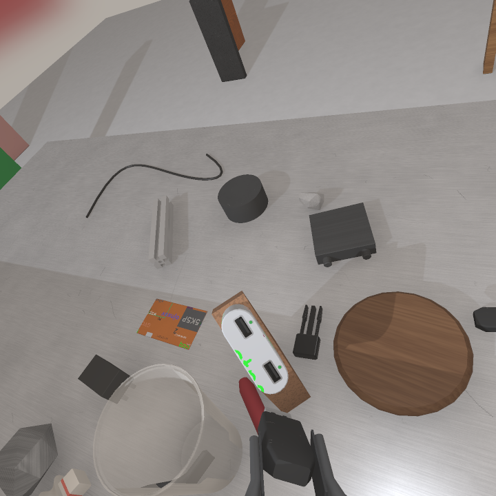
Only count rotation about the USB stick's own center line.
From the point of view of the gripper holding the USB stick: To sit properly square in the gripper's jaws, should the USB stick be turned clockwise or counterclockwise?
Counterclockwise
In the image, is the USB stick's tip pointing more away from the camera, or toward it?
Away
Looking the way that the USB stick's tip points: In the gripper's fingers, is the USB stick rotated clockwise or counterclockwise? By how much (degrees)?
Clockwise, 18°
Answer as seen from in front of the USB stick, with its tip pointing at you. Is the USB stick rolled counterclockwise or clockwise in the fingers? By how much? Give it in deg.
Counterclockwise, 18°
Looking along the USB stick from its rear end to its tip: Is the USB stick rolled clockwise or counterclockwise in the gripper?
Clockwise
